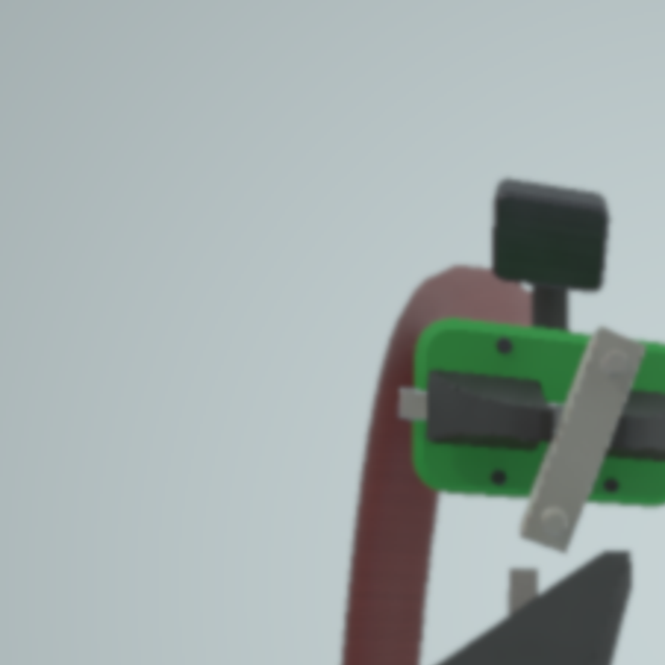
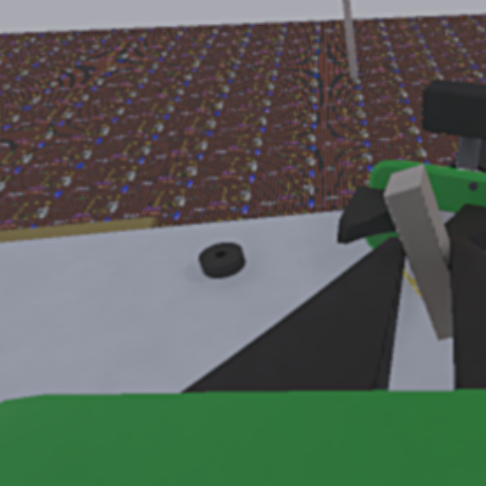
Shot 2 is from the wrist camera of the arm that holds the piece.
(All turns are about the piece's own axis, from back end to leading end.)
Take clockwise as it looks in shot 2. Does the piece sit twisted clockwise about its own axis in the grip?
no

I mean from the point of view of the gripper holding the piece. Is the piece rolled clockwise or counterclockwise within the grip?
counterclockwise

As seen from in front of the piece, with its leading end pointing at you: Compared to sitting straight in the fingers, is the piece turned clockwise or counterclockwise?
clockwise

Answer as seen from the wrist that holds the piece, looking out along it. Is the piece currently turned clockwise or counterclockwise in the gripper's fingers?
counterclockwise
